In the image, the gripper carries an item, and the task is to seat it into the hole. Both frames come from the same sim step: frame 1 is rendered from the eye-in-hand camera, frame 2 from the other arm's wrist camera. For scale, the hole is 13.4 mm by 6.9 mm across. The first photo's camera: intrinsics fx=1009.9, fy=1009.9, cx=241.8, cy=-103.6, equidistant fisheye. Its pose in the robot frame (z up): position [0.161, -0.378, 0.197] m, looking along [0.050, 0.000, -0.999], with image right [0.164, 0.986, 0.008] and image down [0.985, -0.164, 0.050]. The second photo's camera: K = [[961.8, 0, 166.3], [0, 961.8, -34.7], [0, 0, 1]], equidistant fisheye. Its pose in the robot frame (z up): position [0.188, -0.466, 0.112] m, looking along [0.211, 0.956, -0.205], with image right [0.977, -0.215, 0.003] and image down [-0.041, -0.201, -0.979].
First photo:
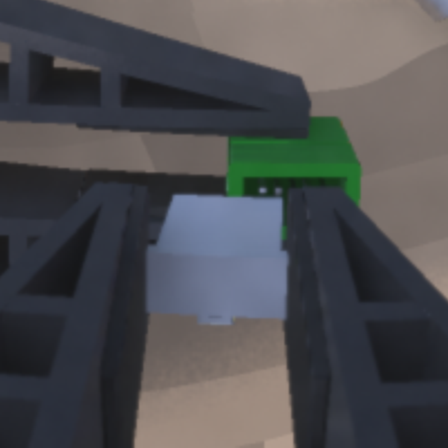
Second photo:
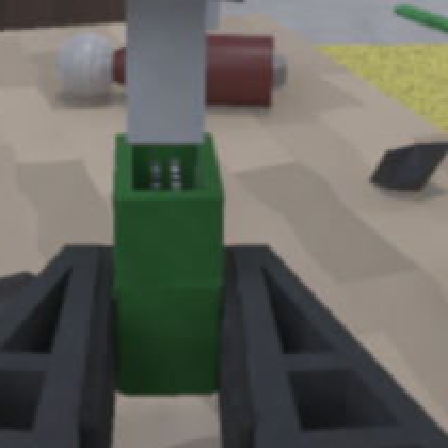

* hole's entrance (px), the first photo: (294, 201)
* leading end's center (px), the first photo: (228, 220)
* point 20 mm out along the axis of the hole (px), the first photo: (306, 262)
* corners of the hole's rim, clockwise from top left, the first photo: (242, 176), (346, 176), (344, 226), (241, 225)
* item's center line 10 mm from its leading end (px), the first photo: (222, 252)
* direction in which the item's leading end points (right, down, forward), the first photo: [0.05, -0.05, 1.00]
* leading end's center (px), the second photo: (163, 115)
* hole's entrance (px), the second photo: (166, 163)
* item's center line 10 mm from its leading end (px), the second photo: (163, 10)
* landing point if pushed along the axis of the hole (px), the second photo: (163, 199)
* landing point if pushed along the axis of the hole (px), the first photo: (227, 197)
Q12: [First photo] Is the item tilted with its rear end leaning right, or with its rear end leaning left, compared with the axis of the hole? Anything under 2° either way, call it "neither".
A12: left
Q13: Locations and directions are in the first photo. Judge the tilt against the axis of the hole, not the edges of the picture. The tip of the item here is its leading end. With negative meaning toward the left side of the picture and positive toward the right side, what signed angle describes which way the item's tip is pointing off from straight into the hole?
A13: +4°
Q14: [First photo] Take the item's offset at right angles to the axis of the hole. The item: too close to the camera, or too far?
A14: Too close
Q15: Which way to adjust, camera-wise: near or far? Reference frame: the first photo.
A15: Far.
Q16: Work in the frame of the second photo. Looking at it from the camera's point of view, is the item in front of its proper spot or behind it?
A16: front
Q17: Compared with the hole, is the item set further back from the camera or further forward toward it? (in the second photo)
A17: Further forward
